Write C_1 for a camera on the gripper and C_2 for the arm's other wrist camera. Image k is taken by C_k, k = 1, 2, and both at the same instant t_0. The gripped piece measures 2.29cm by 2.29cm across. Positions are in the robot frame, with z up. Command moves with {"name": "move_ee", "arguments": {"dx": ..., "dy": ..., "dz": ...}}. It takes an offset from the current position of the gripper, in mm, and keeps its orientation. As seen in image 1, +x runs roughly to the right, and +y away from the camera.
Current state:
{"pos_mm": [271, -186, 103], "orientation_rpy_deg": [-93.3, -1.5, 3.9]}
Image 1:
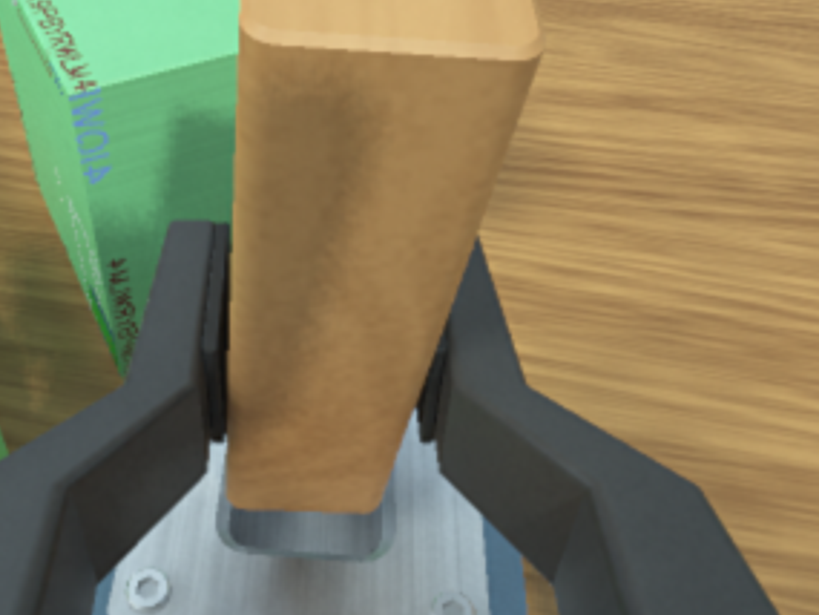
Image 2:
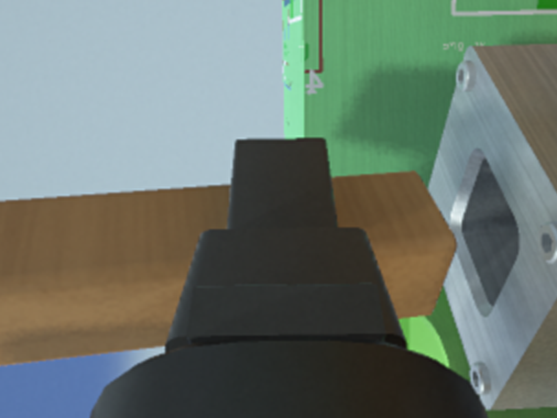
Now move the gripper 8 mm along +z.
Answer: {"name": "move_ee", "arguments": {"dx": 0, "dy": 0, "dz": 8}}
